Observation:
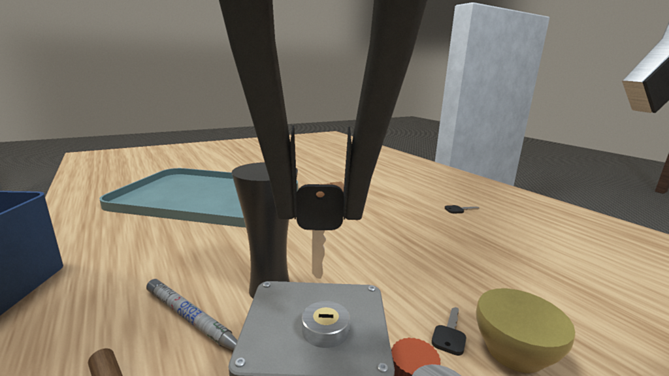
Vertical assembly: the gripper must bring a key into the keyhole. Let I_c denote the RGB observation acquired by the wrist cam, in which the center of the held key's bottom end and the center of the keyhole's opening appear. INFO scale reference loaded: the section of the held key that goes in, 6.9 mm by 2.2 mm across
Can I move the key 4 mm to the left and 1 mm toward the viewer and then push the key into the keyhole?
Not yet. That move goes the wrong way. Roll the key 3.0 deg clockwise, as seen from its top. Move the key 4 mm to the right and 1 mm toward the viewer. Then guide it straight in.

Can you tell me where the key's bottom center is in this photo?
(318, 277)

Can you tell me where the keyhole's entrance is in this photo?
(326, 316)

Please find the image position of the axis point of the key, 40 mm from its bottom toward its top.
(320, 200)

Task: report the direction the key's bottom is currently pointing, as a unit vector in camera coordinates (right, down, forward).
[-0.03, 0.94, 0.33]

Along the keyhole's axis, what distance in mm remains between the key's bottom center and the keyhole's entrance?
22 mm

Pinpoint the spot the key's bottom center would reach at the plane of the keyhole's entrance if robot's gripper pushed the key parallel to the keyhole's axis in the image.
(318, 314)
